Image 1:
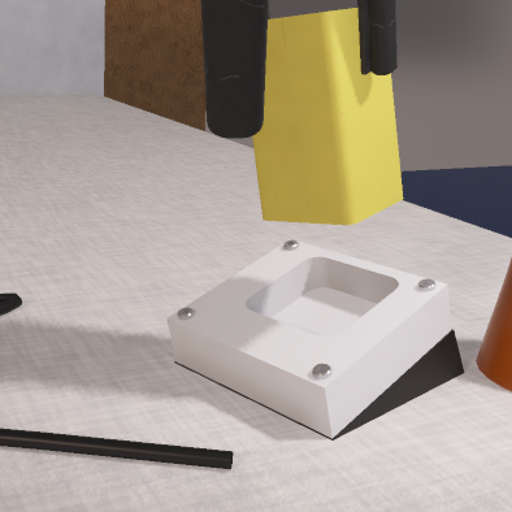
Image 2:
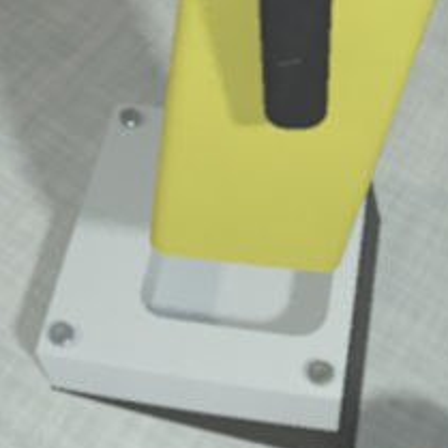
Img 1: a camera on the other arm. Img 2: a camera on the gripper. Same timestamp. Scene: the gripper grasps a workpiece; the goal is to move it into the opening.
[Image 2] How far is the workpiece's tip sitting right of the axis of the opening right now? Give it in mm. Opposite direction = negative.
1.7
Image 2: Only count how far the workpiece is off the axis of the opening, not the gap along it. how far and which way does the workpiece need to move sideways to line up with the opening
1.7 mm left
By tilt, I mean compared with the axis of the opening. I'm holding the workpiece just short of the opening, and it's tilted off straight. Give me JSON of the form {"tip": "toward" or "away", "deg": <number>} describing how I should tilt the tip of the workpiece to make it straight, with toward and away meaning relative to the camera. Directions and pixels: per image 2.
{"tip": "away", "deg": 5}
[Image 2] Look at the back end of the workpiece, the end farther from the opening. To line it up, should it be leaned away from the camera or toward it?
Toward it
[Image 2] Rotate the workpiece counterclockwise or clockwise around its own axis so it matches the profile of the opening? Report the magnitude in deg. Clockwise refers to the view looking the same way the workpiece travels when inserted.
8° clockwise
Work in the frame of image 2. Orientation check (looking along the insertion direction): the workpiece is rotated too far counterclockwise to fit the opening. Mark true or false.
True
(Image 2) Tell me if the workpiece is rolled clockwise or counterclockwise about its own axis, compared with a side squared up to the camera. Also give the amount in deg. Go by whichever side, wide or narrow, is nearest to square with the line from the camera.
8° counterclockwise
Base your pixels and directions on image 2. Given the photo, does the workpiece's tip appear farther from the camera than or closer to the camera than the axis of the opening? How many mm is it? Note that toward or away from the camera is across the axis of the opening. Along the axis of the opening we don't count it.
9.2 mm closer
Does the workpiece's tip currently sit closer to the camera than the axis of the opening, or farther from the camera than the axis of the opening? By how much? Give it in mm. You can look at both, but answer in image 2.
9.2 mm closer
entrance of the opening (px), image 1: [321, 293]
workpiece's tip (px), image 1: [333, 208]
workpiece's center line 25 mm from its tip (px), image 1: [325, 142]
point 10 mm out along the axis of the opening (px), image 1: [318, 271]
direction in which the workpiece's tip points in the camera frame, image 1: [0.13, 0.98, 0.16]
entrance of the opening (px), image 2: [244, 246]
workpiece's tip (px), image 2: [247, 190]
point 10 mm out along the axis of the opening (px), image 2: [242, 224]
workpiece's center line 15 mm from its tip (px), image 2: [258, 142]
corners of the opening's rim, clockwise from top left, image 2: [174, 162], [345, 183], [324, 340], [134, 313]
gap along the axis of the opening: 36.8 mm
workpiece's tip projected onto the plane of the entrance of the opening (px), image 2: [253, 276]
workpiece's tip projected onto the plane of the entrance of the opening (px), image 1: [344, 294]
